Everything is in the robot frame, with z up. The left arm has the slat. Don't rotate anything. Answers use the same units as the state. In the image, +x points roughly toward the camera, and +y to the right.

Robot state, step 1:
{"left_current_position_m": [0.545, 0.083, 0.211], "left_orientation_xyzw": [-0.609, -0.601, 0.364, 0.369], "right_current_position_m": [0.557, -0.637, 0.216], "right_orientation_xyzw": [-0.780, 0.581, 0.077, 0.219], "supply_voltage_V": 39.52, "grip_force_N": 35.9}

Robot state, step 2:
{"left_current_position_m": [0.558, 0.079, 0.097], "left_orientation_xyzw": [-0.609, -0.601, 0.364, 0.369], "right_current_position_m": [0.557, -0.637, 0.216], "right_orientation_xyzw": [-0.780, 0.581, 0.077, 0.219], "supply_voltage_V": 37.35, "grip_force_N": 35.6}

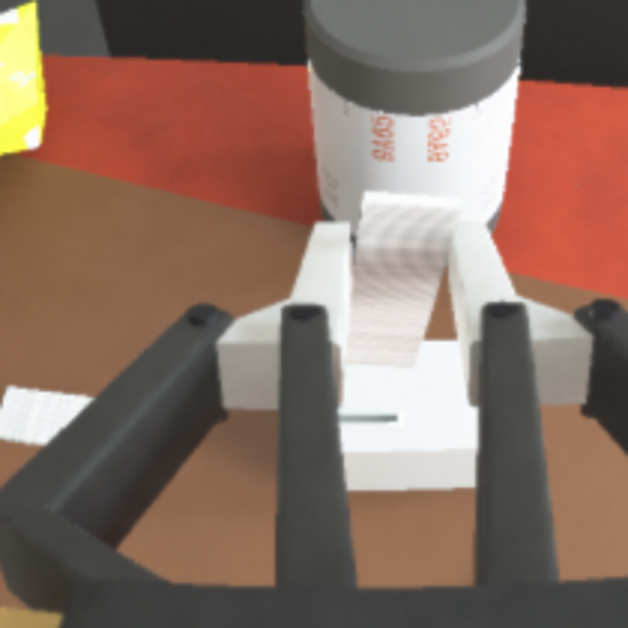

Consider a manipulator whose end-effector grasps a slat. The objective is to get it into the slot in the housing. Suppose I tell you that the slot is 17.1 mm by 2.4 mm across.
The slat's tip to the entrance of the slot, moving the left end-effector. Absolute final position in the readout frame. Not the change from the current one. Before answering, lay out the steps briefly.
Now at [0.558, 0.079, 0.097]
Move by [-0.004, -0.003, -0.033]
x: 0.558 - 0.004 = 0.554
y: 0.079 - 0.003 = 0.076
z: 0.097 - 0.033 = 0.064
=> [0.554, 0.076, 0.064]
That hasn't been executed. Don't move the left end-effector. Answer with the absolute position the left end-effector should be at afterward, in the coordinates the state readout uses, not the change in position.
[0.558, 0.079, 0.097]
